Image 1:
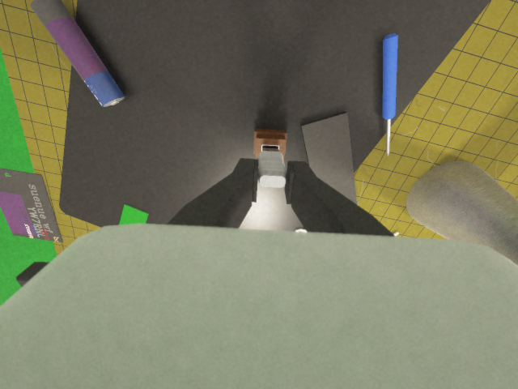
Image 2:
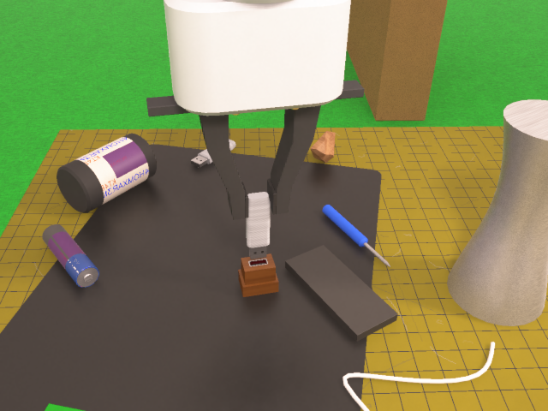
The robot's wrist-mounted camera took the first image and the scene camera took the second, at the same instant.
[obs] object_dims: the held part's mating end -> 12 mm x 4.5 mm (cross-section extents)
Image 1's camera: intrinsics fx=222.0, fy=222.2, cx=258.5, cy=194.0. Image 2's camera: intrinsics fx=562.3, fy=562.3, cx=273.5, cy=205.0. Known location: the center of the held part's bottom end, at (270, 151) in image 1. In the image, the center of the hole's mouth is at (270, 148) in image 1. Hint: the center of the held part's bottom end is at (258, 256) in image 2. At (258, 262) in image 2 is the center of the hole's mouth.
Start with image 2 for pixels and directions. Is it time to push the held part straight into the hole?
Yes. It's lined up and straight, so push it straight in.
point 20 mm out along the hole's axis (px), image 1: (270, 157)
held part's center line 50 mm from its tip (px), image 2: (257, 200)
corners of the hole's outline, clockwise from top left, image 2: (249, 261), (265, 259), (267, 263), (250, 266)
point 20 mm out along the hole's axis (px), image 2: (258, 241)
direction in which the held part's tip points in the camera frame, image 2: [-0.01, 0.81, 0.59]
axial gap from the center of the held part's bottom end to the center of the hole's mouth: 6.0 mm
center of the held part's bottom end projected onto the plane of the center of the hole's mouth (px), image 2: (258, 262)
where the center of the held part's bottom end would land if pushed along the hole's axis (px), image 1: (270, 148)
